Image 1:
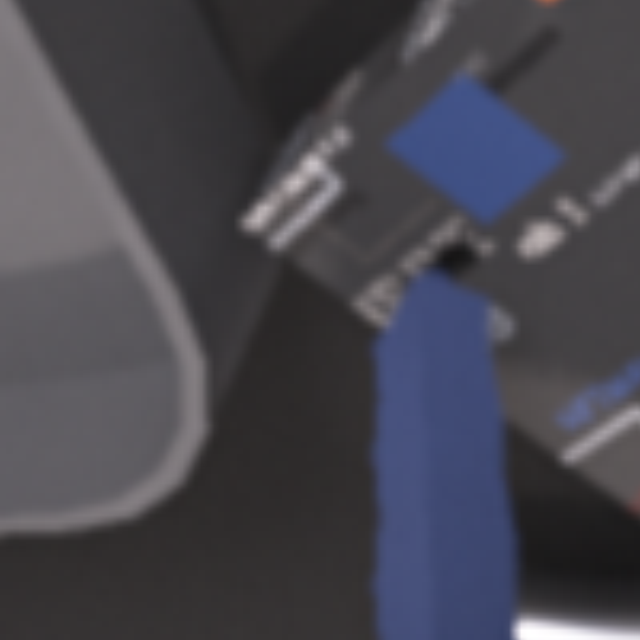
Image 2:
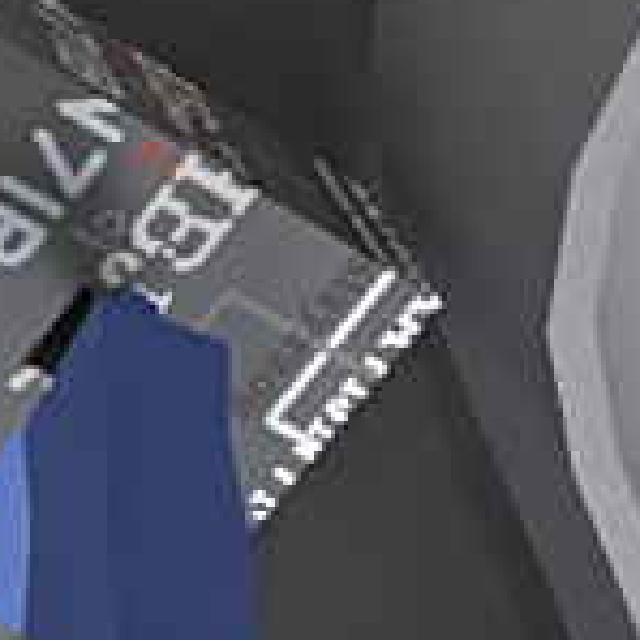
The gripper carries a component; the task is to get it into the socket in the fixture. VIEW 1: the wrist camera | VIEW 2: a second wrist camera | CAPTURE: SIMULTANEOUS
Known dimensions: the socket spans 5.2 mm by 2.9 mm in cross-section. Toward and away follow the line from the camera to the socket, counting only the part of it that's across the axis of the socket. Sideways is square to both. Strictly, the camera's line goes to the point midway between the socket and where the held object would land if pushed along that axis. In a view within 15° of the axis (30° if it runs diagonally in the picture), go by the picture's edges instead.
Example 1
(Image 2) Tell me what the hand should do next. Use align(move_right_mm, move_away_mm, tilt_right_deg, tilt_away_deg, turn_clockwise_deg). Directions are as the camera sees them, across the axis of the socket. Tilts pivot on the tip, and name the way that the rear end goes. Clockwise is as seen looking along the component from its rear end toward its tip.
align(-3.0, 1.0, 14, 2, 14)
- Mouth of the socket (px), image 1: (454, 261)
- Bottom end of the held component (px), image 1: (429, 276)
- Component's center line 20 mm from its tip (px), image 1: (436, 413)
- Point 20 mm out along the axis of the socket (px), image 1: (410, 404)
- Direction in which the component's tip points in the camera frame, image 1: [-0.01, -0.43, 0.90]
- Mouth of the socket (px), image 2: (75, 336)
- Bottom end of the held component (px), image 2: (119, 302)
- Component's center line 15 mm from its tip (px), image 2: (130, 488)
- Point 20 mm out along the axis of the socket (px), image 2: (180, 568)
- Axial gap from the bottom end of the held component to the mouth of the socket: 0 mm
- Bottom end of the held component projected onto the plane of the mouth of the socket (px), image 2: (118, 298)
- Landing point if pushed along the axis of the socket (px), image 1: (429, 274)
